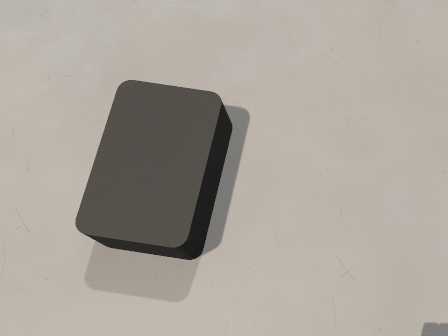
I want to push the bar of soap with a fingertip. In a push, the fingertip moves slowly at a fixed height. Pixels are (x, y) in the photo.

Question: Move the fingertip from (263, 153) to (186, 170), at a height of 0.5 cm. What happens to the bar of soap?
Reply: It slides along with almost no turn.
